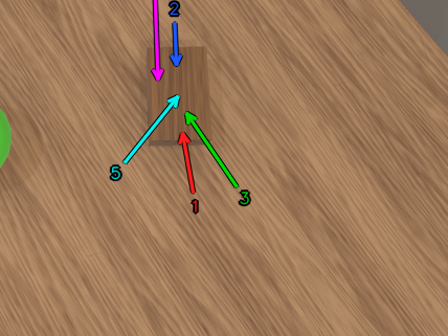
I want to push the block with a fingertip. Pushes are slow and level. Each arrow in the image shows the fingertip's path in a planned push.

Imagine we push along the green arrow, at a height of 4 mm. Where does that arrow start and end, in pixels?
From [236, 186] to [187, 113]

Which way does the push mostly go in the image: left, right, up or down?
up

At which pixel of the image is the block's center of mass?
[177, 97]

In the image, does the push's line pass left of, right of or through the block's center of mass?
Through it

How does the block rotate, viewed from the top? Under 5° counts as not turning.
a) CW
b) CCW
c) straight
c
